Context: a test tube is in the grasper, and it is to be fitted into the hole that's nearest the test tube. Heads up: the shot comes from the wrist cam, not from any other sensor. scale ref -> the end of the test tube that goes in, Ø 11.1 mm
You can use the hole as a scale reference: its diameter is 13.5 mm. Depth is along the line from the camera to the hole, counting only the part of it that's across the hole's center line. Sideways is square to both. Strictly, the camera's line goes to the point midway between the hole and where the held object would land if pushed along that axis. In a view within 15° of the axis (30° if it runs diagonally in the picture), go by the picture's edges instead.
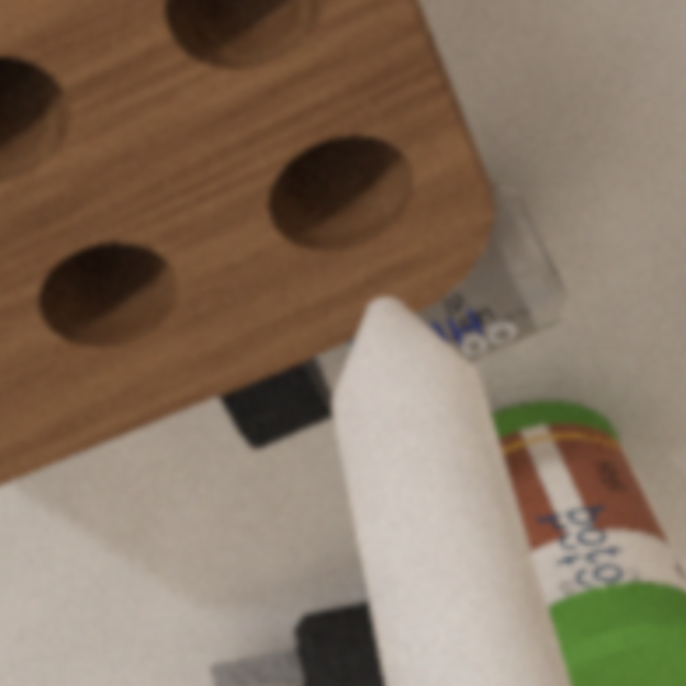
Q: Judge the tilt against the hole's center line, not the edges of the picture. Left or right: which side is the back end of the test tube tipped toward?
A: Left
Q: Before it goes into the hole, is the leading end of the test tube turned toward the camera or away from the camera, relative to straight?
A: away
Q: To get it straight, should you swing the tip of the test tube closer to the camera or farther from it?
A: closer
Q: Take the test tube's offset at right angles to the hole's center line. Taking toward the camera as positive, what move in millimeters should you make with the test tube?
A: -5 mm
